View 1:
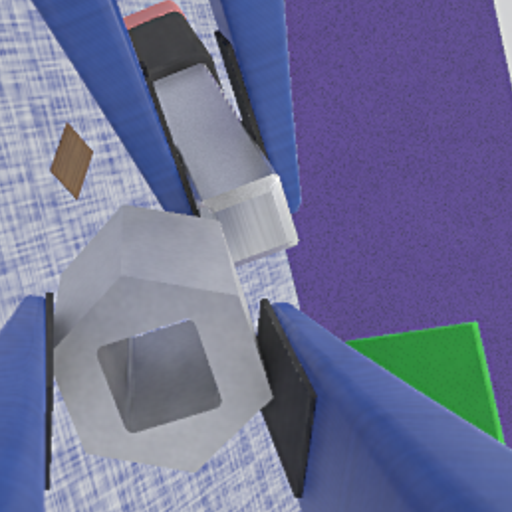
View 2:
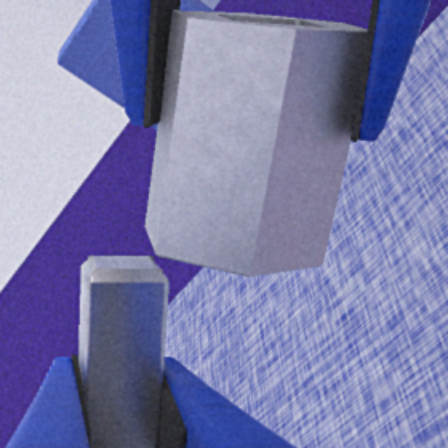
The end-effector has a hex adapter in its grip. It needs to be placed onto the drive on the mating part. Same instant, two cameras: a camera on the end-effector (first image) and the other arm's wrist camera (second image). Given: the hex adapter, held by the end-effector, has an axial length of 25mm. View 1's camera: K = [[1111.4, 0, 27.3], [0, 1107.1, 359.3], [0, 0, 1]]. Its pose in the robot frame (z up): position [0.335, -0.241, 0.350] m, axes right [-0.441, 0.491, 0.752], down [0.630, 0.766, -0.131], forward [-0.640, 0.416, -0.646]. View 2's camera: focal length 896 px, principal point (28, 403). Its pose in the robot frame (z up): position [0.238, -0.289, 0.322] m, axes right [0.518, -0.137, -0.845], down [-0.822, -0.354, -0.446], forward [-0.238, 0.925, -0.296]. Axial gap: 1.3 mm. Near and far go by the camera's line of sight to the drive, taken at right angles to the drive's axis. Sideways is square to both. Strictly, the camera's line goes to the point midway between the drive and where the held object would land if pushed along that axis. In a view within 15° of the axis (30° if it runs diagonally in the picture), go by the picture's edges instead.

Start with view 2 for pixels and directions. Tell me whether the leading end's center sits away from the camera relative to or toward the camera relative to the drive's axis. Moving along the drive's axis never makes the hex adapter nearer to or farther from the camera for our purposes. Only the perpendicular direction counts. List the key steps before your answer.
View 2: leading end at (229, 247), drive at (124, 262)
View 1: leading end at (154, 289), drive at (251, 227)
Let g be the gap along the axis, d the offset away from view 2's camera, and s the offset to the right in view 2
s ≈ 12.2 mm
In view 2 it looks 2.1 mm out along the axis: 0.98 g + 0.21 d - 0.01 s = 2.1
In view 1 it looks 1.2 mm out along the axis: 0.41 g + 0.87 d - 0.28 s = 1.2
Solving: g = 1.3 mm, d = 4.7 mm
Answer: Away

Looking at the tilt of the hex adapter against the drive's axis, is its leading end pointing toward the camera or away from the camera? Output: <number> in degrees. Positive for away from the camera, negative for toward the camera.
6

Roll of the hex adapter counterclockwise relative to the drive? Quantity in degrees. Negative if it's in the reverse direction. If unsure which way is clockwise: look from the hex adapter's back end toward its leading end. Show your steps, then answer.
Across its leading end, its midline runs from (149, 242) to (309, 252)
Matched to the drive, that would run from (149, 242) to (308, 252)
So it's rolled about 1° clockwise
Answer: -1

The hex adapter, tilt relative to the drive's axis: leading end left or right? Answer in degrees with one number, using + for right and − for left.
-4

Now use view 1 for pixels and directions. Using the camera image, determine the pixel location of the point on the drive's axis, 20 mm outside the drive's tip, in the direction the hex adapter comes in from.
(289, 301)

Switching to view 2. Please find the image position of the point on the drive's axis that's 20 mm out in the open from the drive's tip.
(132, 81)

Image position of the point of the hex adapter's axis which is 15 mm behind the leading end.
(252, 118)

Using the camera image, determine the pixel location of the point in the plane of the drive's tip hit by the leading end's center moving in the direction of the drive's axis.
(228, 258)

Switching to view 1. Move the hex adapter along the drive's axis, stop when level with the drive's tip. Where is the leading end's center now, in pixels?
(153, 285)

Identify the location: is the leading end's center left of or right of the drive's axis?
Left
